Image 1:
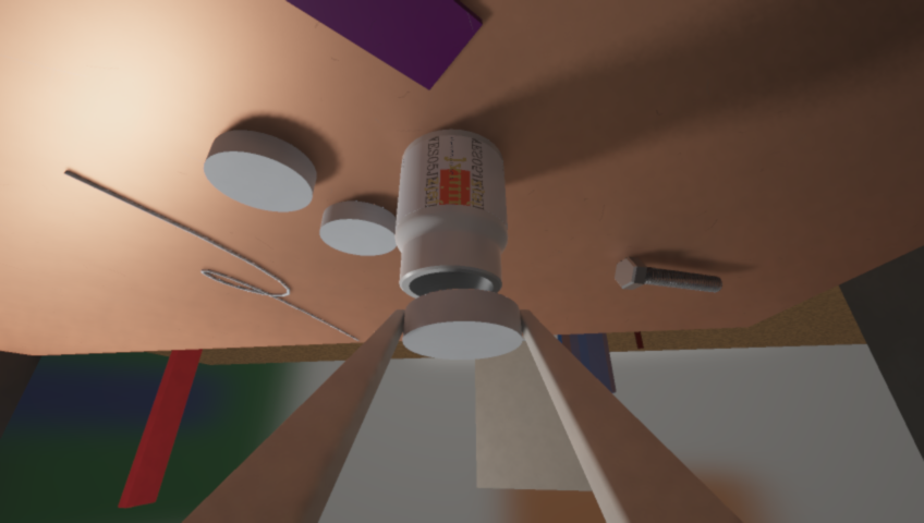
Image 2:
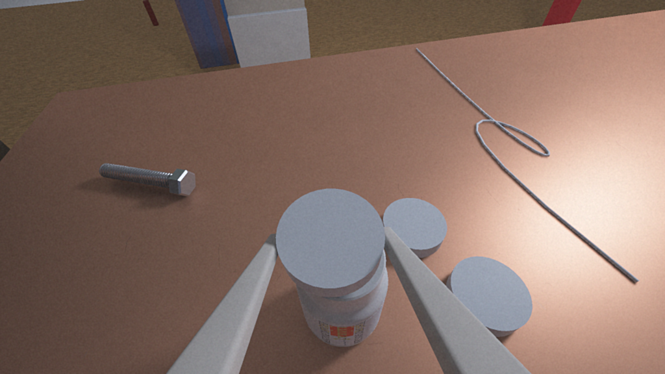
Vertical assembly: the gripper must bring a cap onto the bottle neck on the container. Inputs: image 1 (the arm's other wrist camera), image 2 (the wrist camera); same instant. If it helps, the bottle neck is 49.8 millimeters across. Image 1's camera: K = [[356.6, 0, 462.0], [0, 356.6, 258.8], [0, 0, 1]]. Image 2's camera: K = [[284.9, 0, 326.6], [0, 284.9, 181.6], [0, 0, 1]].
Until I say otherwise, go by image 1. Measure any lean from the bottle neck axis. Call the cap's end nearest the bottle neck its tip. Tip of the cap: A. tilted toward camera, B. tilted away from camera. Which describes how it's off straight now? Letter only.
B

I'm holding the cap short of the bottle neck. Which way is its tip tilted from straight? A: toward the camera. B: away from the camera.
B
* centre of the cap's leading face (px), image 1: (462, 313)
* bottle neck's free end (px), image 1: (451, 288)
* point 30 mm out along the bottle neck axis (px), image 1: (450, 350)
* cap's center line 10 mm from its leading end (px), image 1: (462, 334)
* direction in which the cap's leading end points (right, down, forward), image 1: [-0.01, -0.86, 0.52]
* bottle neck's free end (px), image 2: (341, 255)
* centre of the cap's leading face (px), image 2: (331, 245)
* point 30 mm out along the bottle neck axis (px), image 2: (340, 225)
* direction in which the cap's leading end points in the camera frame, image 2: [0.04, 0.60, 0.80]
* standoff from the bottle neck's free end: 12.8 mm
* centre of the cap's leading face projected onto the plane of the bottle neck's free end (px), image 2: (331, 256)
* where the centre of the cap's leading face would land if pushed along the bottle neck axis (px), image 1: (462, 288)

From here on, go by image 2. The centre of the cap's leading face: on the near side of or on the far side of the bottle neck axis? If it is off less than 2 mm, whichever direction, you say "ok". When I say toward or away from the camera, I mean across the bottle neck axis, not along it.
ok
